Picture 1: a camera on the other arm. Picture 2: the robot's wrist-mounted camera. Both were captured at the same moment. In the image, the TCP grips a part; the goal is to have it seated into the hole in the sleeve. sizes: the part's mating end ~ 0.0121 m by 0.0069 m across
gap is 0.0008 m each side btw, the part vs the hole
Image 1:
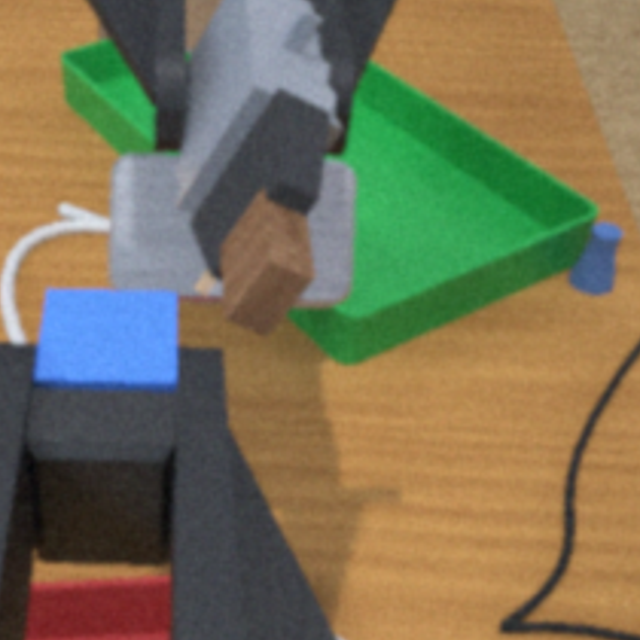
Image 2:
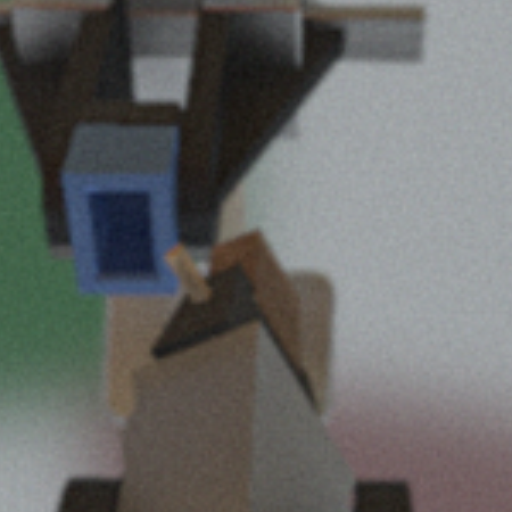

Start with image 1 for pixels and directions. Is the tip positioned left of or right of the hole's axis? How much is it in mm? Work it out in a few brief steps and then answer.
Tip at (269, 300), hole at (113, 354)
Gap along the axis ≈ 16.2 mm
Pushed straight in, it lands at (276, 387)
Its miss has a component of 163.4 px right
Scale that way ≈ 8.32 px/mm
Offset = 163.4 / 8.32 = 19.6 mm
Final answer: right, 19.6 mm
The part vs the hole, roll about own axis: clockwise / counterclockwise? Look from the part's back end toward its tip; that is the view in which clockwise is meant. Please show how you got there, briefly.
Across its tip, its midline runs from (247, 292) to (289, 309)
Matched to the hole, that would run from (244, 300) to (293, 301)
So it's rolled about 26° counterclockwise
Final answer: counterclockwise
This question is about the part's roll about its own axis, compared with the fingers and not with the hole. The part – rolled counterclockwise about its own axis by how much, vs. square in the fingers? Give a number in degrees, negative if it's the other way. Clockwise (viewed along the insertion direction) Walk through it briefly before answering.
Across its tip, its midline runs from (247, 292) to (289, 309)
Square in the fingers, that would run from (244, 300) to (293, 301)
So it's rolled about 26° counterclockwise
Final answer: +26
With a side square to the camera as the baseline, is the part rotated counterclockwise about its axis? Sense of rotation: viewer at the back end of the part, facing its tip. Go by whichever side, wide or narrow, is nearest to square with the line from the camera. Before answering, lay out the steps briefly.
Across its tip, its midline runs from (247, 292) to (289, 309)
Square to the camera, that would run from (244, 303) to (293, 298)
So it's rolled about 36° counterclockwise
Final answer: yes
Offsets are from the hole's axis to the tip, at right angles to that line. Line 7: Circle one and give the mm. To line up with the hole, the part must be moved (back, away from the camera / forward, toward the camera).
Forward, toward the camera, 5.8 mm
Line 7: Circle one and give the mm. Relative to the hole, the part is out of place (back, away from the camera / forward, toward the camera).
Back, away from the camera, 5.8 mm
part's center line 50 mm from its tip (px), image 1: (251, 107)
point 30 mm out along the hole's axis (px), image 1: (123, 206)
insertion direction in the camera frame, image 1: [-0.02, 0.69, -0.72]
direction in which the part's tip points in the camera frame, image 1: [-0.02, 0.69, -0.72]
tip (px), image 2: (257, 271)
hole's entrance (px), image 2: (122, 236)
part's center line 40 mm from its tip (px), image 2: (244, 480)
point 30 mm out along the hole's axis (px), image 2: (94, 364)
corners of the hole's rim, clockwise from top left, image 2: (86, 193), (148, 193), (155, 277), (97, 277)
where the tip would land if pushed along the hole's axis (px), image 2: (260, 208)
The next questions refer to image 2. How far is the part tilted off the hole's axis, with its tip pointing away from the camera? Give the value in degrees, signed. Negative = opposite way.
0
